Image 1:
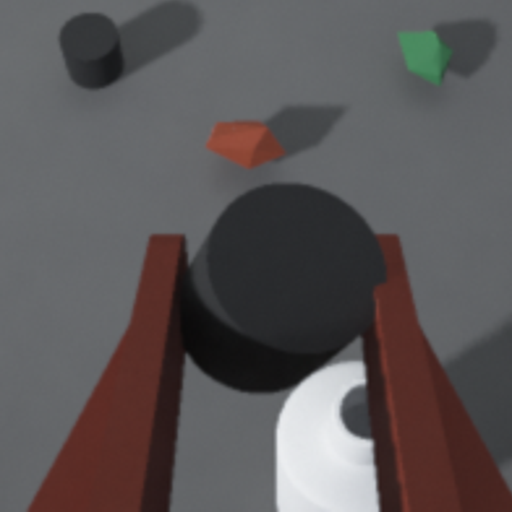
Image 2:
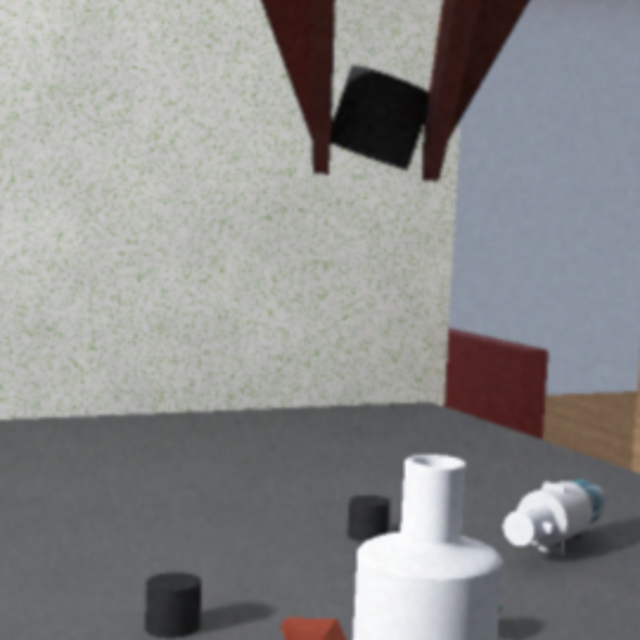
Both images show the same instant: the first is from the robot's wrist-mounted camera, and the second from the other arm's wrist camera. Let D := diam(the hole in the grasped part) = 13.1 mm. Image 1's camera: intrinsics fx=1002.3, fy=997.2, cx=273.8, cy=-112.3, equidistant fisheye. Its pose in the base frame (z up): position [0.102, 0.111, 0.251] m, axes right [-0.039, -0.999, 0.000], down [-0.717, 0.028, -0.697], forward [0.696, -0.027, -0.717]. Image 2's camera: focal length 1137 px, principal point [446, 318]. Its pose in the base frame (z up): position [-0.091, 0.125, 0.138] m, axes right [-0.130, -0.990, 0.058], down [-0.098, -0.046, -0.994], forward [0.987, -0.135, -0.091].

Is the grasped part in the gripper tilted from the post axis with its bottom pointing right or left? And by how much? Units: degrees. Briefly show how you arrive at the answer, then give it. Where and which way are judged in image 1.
Bottom at [254, 317]
10 mm back along its center line: [281, 286]
If it were straight, that would be at [252, 283]
The difference has a component of 28.9 px right
At about 10.34 px/mm, that's 28.9 / 10.34 = 2.8 mm
Its top leans asin(2.8 / 10) = 16° that way, so its bottom points left
Answer: left, 16°

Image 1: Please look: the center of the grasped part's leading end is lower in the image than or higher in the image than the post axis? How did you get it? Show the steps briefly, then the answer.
Bottom at [254, 317], post at [371, 411]
Gap along the axis ≈ 62.5 mm
Pushed straight on, it lands at [261, 440]
Its miss has a component of 28.2 px down in the image
Scale that way ≈ 5.72 px/mm
Offset = 28.2 / 5.72 = 4.9 mm
Answer: lower

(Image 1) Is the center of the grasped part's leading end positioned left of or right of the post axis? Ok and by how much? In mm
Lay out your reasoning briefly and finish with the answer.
Bottom at [254, 317], post at [371, 411]
Gap along the axis ≈ 62.5 mm
Pushed straight on, it lands at [261, 440]
Its miss has a component of 110.6 px left
Scale that way ≈ 6.2 px/mm
Offset = 110.6 / 6.2 = 17.8 mm
Answer: left, 17.8 mm
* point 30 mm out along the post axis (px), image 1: [389, 359]
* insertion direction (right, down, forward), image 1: [0.00, 0.70, 0.72]
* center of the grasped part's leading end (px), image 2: [366, 156]
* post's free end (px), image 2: [435, 461]
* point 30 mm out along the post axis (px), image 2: [443, 319]
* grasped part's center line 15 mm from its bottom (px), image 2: [391, 84]
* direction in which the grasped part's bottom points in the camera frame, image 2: [-0.33, 0.94, 0.07]
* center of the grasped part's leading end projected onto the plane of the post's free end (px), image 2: [351, 463]

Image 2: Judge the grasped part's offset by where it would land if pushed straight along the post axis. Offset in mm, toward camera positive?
6.0 mm

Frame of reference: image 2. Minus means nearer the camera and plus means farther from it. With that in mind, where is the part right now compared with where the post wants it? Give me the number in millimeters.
-6.0 mm

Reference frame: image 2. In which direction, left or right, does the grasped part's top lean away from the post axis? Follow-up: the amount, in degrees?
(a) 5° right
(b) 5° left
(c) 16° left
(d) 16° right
d
